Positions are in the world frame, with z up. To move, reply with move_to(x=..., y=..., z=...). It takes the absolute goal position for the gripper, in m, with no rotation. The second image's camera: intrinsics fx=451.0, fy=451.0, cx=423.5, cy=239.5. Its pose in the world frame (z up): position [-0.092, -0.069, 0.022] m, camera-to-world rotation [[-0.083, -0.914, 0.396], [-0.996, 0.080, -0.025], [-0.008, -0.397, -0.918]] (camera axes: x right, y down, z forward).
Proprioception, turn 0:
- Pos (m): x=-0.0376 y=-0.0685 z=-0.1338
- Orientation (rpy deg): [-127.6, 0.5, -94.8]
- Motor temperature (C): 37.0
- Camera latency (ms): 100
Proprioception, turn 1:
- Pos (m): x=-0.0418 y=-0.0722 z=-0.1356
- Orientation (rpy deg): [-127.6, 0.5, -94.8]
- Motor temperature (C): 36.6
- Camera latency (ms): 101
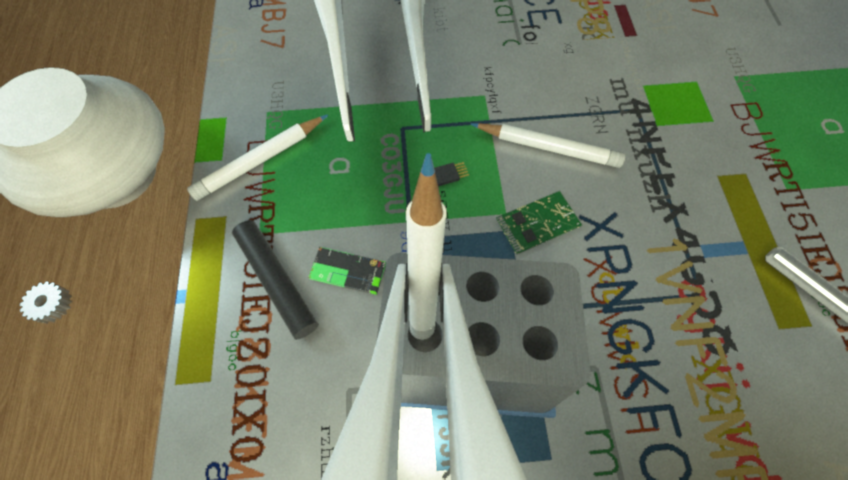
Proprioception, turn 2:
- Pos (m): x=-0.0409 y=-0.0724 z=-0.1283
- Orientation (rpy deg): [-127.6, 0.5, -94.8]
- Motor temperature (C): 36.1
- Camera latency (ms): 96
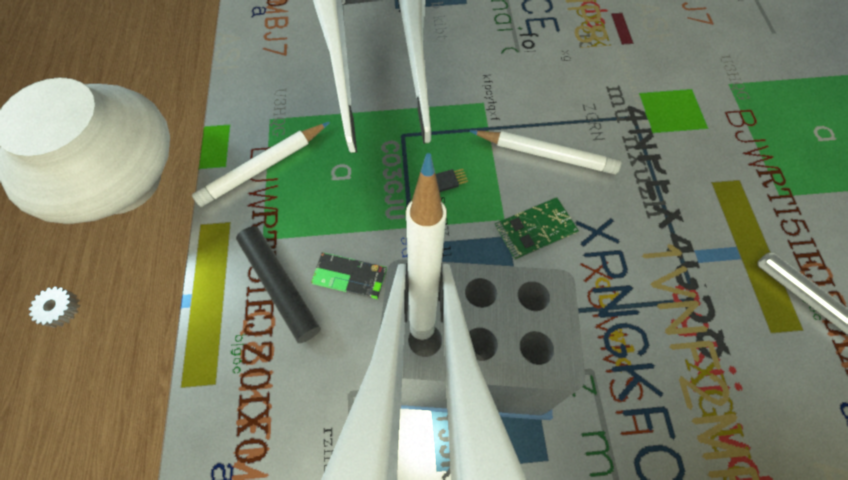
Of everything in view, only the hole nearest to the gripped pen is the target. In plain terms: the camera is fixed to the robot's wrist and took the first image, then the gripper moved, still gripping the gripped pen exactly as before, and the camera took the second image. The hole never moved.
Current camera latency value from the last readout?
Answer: 96 ms
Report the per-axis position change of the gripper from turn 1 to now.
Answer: x=0.0009 y=-0.0002 z=0.0073
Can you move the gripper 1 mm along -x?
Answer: move_to(x=-0.0419, y=-0.0724, z=-0.1283)
